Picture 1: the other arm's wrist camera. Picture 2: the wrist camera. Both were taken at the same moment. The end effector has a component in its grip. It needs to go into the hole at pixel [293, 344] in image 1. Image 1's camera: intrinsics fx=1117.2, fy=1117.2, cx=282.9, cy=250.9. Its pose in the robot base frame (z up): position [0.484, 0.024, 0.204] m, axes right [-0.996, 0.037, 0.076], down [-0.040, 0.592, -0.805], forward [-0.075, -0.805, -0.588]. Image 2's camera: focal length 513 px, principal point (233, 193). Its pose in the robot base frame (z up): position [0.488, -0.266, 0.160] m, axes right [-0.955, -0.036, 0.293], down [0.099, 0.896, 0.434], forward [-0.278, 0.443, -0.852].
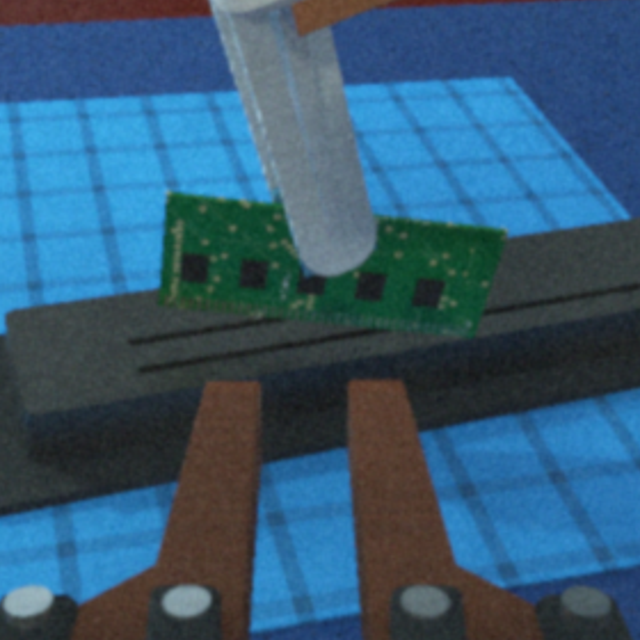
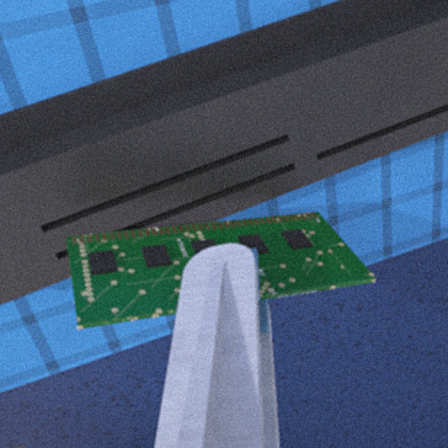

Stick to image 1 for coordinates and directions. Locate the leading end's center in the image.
(317, 320)
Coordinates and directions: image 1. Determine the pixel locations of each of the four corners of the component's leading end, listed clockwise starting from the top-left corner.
(165, 302), (466, 333), (466, 338), (165, 307)
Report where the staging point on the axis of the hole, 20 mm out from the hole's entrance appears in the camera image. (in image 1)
(300, 282)
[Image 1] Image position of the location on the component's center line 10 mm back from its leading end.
(323, 291)
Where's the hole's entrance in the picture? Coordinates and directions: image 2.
(179, 209)
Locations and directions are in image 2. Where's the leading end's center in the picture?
(202, 224)
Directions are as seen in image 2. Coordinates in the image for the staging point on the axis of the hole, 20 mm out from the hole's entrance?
(194, 242)
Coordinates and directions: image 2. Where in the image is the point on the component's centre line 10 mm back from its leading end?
(212, 243)
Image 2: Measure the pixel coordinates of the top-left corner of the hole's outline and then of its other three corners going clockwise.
(57, 252), (291, 163), (293, 170), (61, 259)
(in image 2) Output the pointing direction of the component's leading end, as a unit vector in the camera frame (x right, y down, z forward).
[-0.33, -0.50, 0.80]
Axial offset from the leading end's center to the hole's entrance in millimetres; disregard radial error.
9.0 mm
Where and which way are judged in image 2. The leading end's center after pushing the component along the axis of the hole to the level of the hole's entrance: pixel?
(195, 211)
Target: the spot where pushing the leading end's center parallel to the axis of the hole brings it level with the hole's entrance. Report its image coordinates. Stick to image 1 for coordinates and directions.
(313, 348)
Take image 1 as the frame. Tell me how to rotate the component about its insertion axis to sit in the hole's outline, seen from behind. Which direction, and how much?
Counterclockwise, 19.7 degrees
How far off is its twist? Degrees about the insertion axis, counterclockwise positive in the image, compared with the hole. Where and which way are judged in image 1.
-19.7
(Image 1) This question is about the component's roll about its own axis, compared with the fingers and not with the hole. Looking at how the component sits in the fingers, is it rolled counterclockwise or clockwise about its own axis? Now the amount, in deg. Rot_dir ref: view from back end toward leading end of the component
clockwise, 19.7°
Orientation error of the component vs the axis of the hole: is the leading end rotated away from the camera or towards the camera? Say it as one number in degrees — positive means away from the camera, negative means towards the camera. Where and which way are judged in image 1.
4.3
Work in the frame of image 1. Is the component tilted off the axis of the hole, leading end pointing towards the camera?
no
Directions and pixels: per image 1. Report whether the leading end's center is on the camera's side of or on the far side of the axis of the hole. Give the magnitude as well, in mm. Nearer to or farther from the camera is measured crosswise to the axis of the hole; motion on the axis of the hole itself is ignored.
camera's side, 0.4 mm
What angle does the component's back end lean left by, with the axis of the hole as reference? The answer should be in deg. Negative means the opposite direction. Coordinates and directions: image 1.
-3.1
